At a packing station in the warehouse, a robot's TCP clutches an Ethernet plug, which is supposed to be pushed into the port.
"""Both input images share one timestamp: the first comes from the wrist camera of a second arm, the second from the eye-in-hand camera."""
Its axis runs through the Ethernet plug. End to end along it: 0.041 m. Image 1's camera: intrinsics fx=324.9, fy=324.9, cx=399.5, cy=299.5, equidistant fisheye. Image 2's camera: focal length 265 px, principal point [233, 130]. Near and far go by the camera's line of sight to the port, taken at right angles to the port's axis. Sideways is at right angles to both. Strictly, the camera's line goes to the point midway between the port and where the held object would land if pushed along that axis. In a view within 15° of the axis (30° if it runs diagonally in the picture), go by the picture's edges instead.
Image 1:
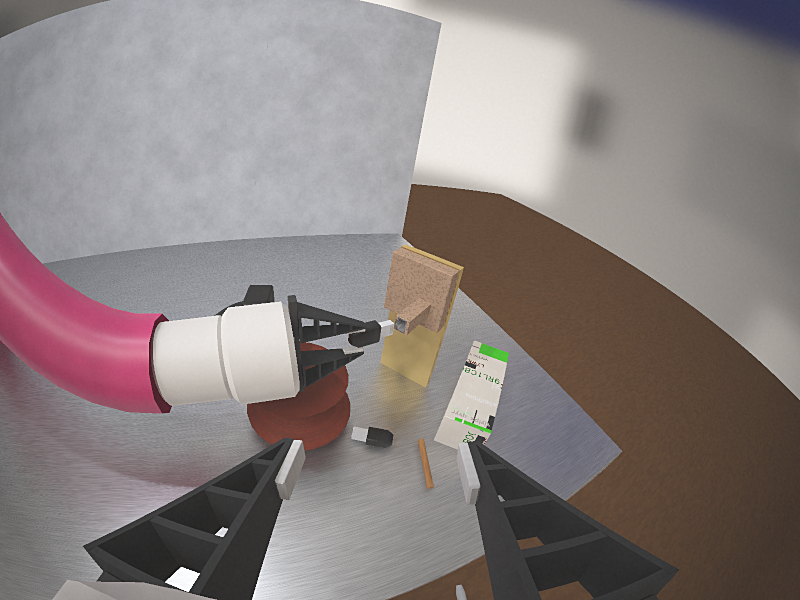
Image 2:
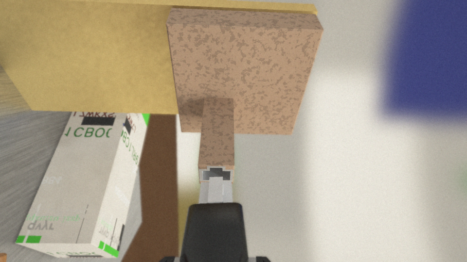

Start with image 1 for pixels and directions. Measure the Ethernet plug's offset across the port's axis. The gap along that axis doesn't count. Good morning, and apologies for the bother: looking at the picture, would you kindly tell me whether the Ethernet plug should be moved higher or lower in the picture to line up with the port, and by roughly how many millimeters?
Lower, by 4.3 mm
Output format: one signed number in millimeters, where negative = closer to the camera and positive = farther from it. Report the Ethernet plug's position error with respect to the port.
2.1
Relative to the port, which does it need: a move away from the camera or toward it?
toward
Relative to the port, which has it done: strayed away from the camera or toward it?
away
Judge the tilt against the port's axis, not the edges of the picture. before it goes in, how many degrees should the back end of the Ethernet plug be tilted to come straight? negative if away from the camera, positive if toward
+11°
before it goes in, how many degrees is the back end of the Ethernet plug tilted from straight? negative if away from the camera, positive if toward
-11°
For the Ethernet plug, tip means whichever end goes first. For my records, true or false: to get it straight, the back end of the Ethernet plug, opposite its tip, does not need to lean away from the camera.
True
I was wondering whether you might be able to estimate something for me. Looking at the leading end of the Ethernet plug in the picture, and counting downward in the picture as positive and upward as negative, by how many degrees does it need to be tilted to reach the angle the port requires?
-20°
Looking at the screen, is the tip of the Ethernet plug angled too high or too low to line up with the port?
Too low
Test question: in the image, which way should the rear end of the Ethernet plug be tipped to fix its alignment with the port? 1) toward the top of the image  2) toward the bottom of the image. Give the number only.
2
